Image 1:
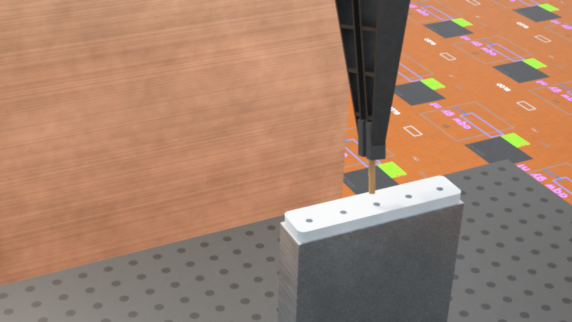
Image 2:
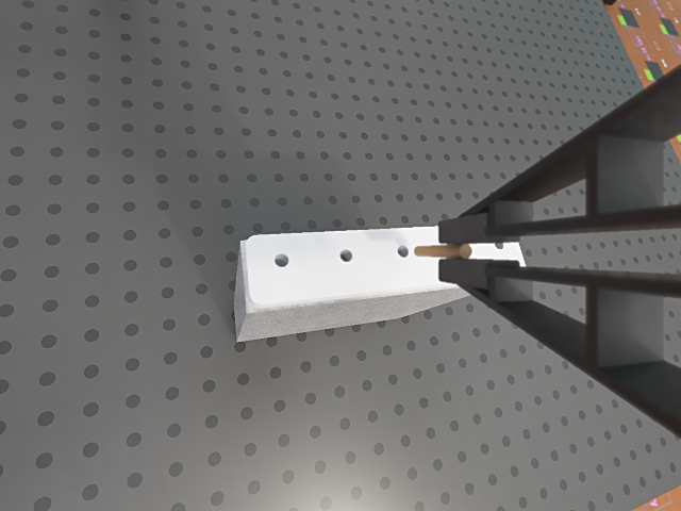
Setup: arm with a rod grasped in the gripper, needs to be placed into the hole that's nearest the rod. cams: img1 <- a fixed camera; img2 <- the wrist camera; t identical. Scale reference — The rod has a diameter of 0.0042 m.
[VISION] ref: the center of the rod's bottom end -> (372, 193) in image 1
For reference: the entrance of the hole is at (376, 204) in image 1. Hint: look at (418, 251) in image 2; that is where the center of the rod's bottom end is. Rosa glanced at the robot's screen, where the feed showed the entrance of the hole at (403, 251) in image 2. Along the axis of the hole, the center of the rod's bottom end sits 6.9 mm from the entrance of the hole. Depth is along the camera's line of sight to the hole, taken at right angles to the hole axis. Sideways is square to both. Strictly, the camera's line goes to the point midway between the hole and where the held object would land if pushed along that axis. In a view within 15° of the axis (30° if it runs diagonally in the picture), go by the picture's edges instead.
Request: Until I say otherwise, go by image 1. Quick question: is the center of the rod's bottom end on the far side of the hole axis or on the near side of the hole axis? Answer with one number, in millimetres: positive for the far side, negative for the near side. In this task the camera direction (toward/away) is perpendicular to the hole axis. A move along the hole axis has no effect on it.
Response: 0.6
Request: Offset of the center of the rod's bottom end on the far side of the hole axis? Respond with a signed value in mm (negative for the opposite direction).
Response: 0.6
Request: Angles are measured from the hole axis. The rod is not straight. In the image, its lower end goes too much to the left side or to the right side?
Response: right
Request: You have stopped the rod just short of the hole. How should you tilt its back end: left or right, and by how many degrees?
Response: Right, 5°
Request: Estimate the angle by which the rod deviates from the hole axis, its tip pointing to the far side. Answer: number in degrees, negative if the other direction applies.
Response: -18
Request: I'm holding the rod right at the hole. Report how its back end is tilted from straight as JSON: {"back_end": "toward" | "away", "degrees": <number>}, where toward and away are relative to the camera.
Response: {"back_end": "away", "degrees": 18}
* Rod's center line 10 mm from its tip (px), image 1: (371, 177)
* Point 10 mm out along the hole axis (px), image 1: (377, 190)
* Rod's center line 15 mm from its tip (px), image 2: (439, 251)
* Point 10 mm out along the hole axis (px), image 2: (415, 242)
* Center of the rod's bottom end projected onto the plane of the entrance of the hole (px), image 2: (410, 256)
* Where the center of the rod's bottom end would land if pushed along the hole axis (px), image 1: (371, 203)
